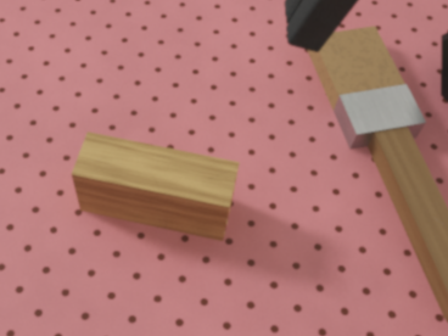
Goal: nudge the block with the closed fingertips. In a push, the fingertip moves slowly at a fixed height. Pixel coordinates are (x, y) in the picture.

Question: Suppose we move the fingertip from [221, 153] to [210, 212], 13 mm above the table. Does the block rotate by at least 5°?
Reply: Yes.
